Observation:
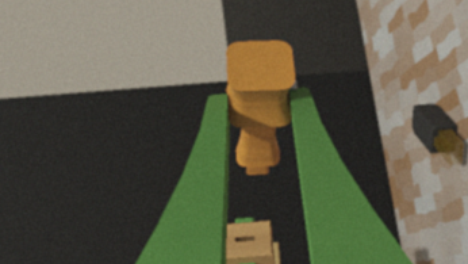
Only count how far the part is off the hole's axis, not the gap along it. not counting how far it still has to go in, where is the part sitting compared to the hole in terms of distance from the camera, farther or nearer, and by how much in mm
farther, 1.9 mm
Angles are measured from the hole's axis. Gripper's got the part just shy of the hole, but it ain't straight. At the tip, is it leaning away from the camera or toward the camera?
Toward
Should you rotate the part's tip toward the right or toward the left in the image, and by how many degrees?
Toward the right, 5°
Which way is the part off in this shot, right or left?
It's off to the right.
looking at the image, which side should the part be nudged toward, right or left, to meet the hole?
left
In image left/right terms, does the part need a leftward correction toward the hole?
Yes
